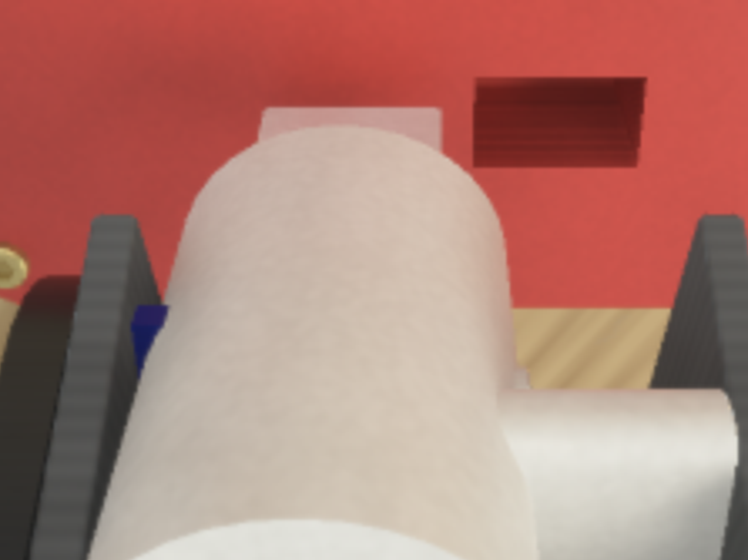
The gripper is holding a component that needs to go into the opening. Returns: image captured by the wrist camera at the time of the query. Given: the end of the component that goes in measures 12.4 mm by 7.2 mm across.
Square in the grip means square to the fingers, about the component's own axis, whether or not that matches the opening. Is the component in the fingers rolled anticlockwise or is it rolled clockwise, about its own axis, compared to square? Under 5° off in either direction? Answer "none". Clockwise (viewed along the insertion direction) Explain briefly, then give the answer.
Across its leading end, its midline runs from (272, 150) to (435, 150)
Square in the fingers, that would run from (272, 150) to (435, 150)
So it's rolled about 0°
So: none
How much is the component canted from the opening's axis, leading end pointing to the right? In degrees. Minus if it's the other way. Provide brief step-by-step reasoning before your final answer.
Leading end at (354, 150)
30 mm back along its center line: (329, 425)
If it were straight, that would be at (329, 425)
The difference has a component of 0.0 px to the left
At about 19.0 px/mm, that's 0.0 / 19.0 = 0.0 mm
Its tail end leans asin(0.0 / 30) = 0° that way
So: 0
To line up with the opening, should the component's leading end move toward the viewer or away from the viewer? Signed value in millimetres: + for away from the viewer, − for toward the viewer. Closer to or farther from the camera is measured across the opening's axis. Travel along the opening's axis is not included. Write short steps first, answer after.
Leading end at (354, 150), opening at (557, 123)
Gap along the axis ≈ 6.2 mm
Pushed straight in, it lands at (357, 111)
Its miss has a component of 23.9 px toward the viewer
Scale that way ≈ 11.62 px/mm
Offset = 23.9 / 11.62 = 2.1 mm
So: 2.1
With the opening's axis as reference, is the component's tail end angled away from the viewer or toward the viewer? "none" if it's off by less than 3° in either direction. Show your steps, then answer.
If it were straight, the component would be seen about 29° from end-on
It's seen about 29° from end-on
Its tail end leans 29 - 29 = 0°
So: none
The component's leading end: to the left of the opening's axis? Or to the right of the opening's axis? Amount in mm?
15.3 mm left
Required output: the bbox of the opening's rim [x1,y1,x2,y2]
[472, 77, 646, 167]
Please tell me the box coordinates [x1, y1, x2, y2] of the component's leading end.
[269, 107, 435, 190]
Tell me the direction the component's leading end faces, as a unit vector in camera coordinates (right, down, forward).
[0.00, -0.52, 0.85]
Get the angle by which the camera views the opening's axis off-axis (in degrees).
28
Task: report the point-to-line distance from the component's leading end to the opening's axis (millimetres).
15.4
